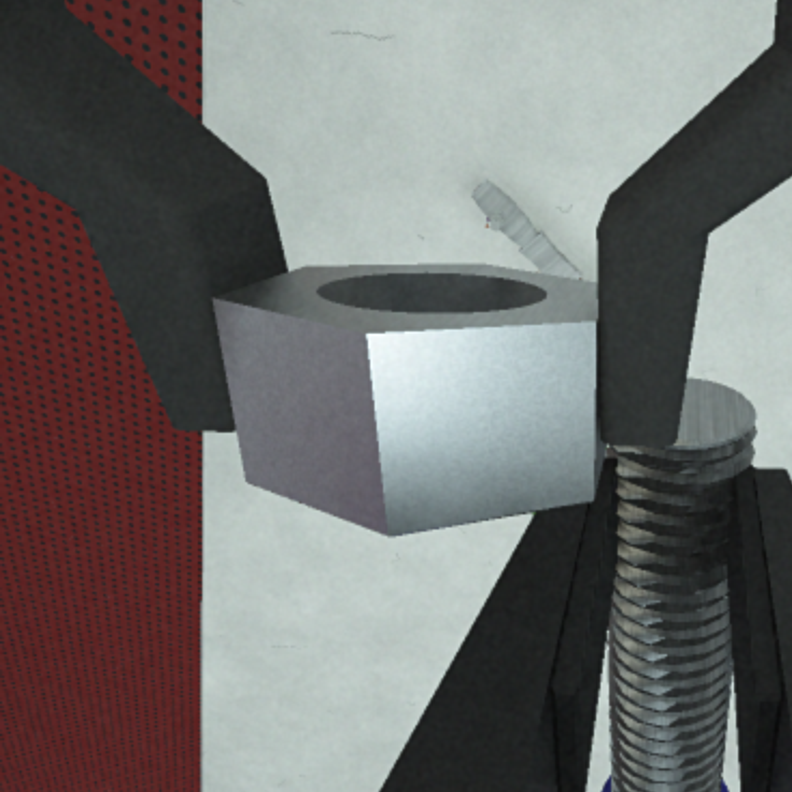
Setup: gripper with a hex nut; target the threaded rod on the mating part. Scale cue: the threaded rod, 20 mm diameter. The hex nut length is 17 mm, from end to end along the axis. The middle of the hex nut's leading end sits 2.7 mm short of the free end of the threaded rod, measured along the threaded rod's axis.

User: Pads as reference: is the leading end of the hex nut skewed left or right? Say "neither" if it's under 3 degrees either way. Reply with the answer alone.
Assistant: neither
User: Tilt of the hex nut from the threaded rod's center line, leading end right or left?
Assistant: left
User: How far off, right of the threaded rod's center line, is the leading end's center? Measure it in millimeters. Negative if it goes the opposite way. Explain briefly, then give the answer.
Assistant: Leading end at (447, 458), threaded rod at (681, 405)
Gap along the axis ≈ 2.7 mm
Pushed straight on, it lands at (450, 480)
Its miss has a component of 231.4 px left
Scale that way ≈ 8.69 px/mm
Offset = 231.4 / 8.69 = 26.6 mm
So: -26.6
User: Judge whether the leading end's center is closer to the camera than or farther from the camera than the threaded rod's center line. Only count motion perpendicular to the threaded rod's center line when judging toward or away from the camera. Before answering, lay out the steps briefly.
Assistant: Leading end at (447, 458), threaded rod at (681, 405)
Gap along the axis ≈ 2.7 mm
Pushed straight on, it lands at (450, 480)
Its miss has a component of 67.7 px closer to the camera
Scale that way ≈ 4.04 px/mm
Offset = 67.7 / 4.04 = 16.8 mm
So: closer
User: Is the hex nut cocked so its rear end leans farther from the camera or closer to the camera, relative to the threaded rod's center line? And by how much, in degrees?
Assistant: 8 degrees farther
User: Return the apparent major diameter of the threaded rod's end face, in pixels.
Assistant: 142
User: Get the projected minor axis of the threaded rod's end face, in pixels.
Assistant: 62
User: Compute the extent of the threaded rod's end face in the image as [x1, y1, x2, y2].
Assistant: [609, 377, 752, 439]
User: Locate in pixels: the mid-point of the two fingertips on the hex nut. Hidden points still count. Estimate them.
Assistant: (445, 400)
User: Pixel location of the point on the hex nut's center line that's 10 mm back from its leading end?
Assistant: (441, 363)
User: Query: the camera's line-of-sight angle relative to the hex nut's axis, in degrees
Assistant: 69
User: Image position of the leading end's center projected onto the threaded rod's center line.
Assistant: (682, 386)
